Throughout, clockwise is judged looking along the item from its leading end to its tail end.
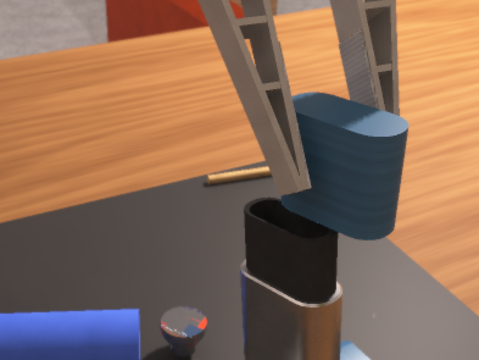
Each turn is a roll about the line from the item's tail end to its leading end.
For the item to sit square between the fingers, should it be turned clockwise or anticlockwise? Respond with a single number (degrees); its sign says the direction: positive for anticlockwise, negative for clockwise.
26.3

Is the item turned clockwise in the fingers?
Yes
